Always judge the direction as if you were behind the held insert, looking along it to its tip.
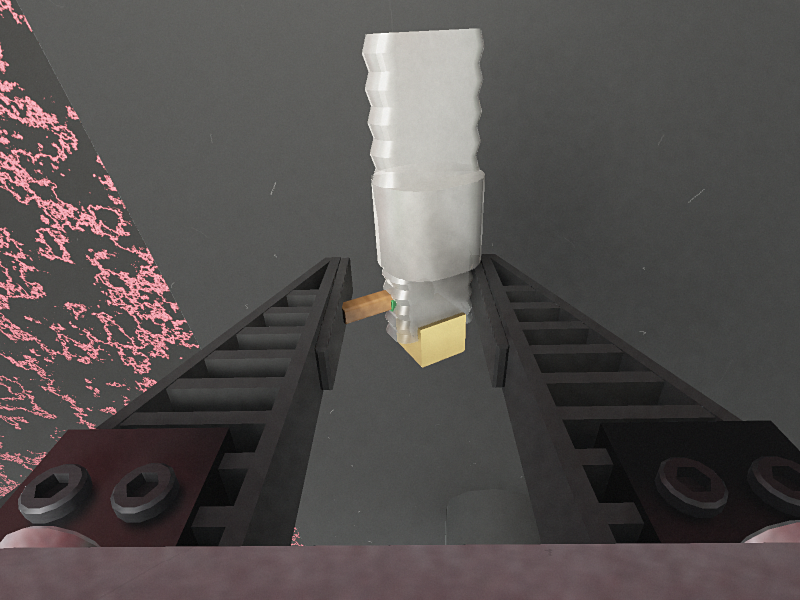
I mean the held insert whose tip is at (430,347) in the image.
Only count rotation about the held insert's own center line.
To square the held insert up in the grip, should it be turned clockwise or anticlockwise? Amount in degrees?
29° clockwise

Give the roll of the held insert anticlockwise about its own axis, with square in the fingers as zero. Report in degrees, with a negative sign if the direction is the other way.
+29
